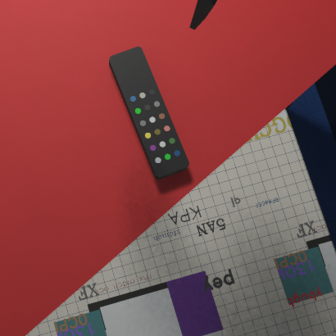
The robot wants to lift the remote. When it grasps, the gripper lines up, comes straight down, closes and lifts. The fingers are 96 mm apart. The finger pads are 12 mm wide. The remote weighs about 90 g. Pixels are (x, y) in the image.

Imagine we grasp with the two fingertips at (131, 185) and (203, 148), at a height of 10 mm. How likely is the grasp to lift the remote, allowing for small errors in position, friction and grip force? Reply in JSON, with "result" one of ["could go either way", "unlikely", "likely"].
{"result": "likely"}
